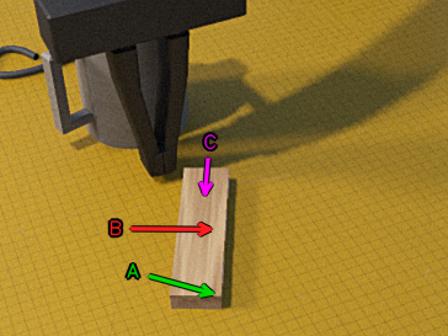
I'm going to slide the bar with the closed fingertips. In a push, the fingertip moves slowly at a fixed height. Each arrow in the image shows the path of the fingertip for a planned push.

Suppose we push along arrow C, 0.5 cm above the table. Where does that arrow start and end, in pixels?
From (207, 159) to (205, 193)

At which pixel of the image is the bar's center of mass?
(201, 233)

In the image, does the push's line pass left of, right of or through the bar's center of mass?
Through it

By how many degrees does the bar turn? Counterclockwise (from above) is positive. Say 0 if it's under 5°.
0
